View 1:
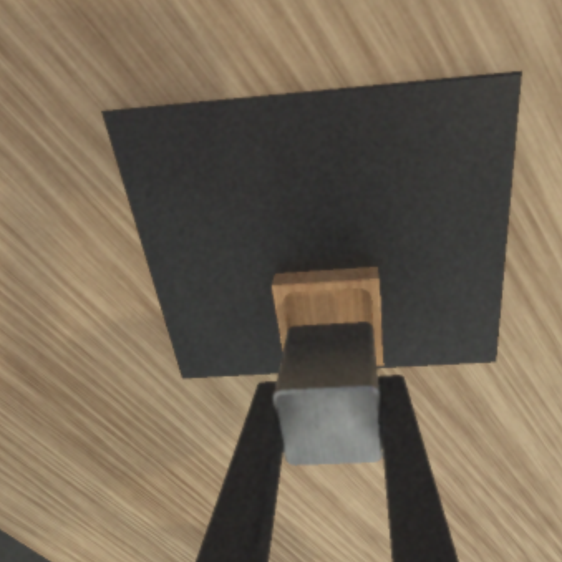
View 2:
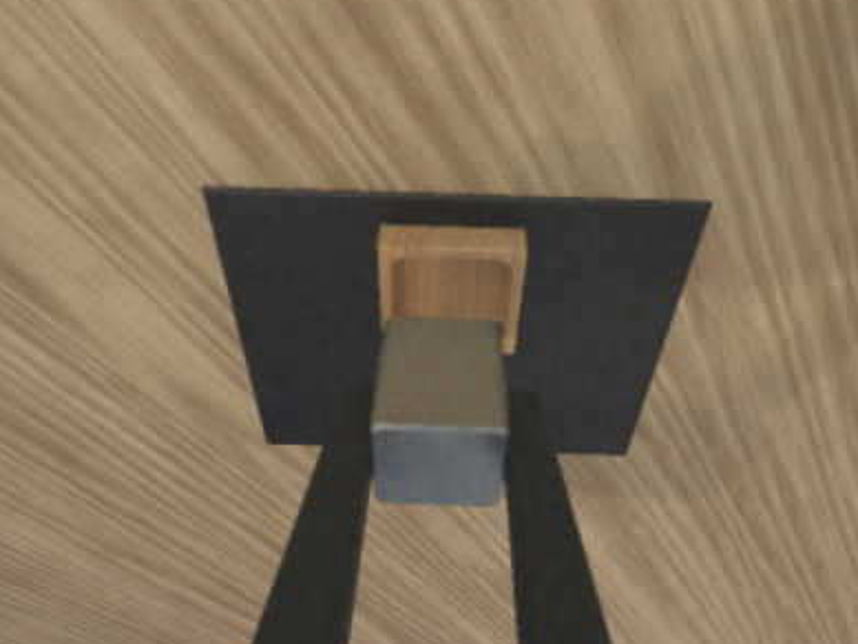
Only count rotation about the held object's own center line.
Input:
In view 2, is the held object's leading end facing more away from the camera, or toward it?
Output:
away

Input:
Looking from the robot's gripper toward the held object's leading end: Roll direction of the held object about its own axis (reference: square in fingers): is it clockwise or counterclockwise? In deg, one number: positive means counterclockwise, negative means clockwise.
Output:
0.0

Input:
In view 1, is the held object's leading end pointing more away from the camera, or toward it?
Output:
away
